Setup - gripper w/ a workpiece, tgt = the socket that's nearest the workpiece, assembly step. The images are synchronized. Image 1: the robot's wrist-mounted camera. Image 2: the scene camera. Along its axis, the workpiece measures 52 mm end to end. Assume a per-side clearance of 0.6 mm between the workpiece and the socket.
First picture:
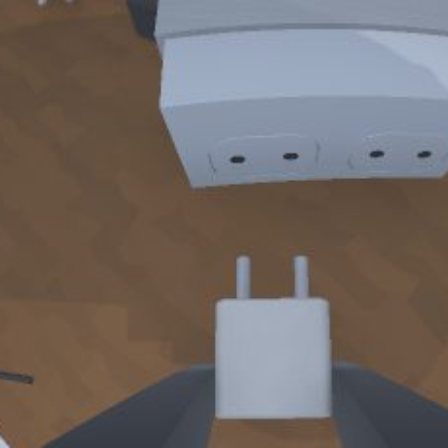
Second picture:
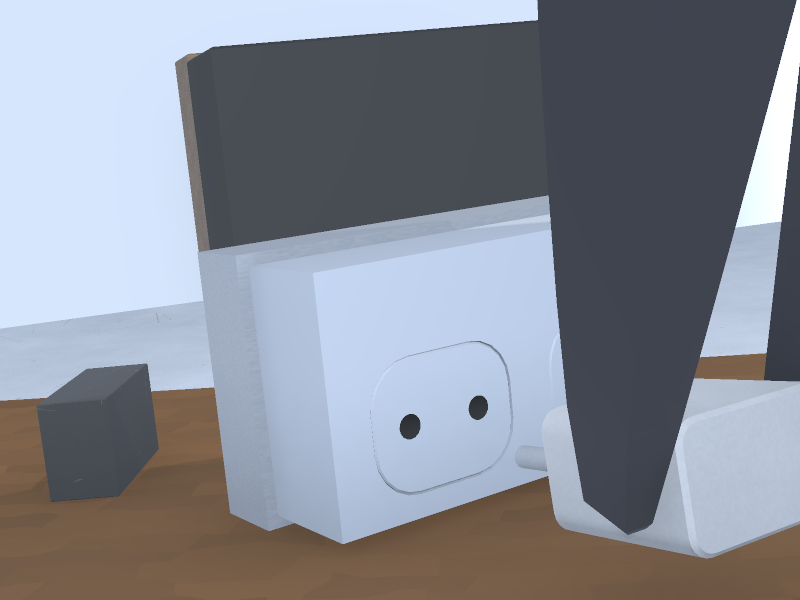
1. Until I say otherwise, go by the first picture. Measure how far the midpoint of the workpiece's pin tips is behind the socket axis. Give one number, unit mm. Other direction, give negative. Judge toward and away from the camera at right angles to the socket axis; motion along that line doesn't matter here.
0.0
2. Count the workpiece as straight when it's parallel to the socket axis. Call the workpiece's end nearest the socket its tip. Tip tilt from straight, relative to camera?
7° away from the camera.
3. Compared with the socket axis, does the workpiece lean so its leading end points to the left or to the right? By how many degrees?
3° right
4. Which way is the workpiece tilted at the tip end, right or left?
Right
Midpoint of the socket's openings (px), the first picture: (264, 157)
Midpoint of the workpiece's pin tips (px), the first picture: (272, 257)
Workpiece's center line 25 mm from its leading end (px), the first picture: (272, 331)
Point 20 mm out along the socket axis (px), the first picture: (267, 208)
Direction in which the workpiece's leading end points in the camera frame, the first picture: [-0.02, -0.97, 0.26]
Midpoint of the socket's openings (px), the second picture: (444, 416)
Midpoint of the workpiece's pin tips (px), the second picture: (560, 445)
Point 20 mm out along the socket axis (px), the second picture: (502, 431)
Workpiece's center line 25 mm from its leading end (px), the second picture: (647, 454)
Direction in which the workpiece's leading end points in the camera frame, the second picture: [-0.51, 0.03, 0.86]
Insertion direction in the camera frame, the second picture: [-0.57, -0.07, 0.82]
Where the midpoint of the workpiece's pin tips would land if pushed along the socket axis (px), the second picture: (446, 416)
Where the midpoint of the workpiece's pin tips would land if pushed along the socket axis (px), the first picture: (265, 157)
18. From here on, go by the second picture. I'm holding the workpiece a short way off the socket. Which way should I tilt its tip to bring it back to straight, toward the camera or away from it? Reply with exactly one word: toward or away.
toward
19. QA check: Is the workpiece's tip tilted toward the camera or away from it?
The tip is tilted 6° away from the camera.
